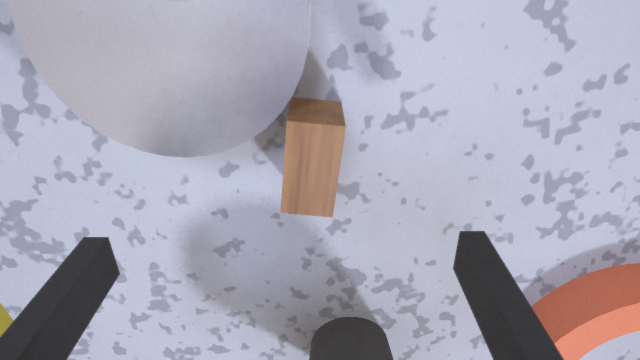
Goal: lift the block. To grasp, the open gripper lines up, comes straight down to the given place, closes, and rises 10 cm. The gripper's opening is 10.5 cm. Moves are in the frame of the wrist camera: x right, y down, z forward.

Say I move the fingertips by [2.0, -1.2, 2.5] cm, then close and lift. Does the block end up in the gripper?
No
